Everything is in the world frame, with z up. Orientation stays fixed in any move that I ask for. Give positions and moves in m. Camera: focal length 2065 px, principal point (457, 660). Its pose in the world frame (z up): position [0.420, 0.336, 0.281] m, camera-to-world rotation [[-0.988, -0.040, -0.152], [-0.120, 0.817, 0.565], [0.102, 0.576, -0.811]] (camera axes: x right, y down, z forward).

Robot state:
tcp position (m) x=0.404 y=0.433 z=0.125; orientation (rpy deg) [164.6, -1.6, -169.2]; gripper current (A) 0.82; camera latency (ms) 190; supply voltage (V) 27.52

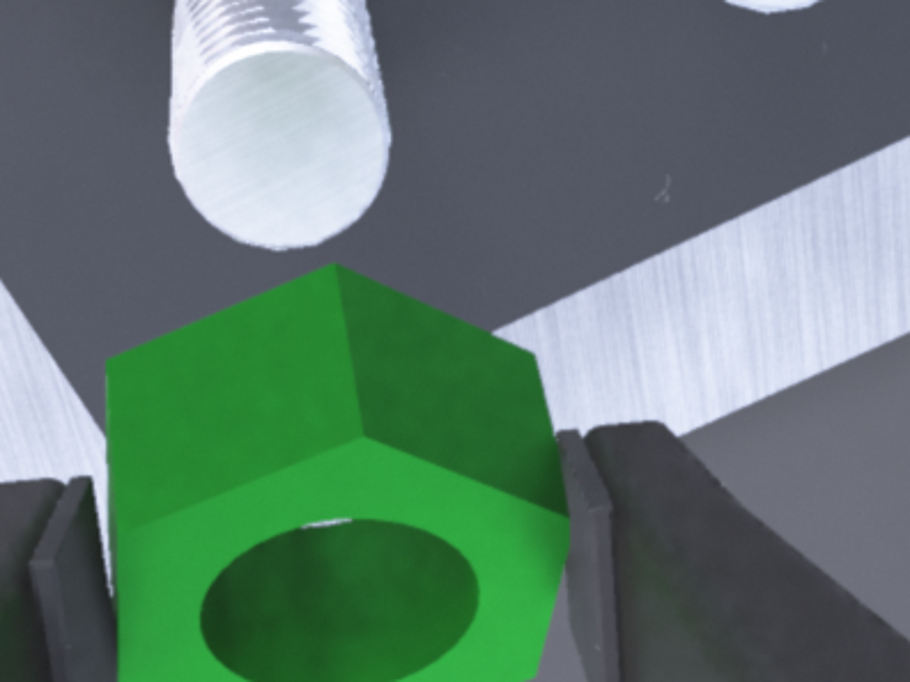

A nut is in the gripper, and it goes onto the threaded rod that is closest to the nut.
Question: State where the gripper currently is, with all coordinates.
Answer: x=0.404 y=0.433 z=0.125
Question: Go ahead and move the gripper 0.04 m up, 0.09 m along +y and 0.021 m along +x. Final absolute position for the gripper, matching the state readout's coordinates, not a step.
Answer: x=0.425 y=0.523 z=0.165
